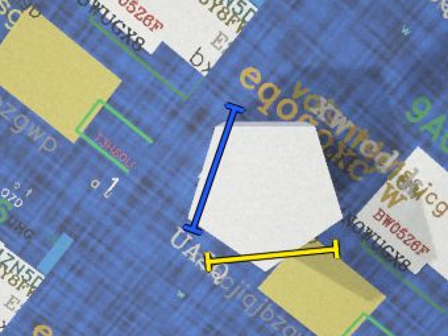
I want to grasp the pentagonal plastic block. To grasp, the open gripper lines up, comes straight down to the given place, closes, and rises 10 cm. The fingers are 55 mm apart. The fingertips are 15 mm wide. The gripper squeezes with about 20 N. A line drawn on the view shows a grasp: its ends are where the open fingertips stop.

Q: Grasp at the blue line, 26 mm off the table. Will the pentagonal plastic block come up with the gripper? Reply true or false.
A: true
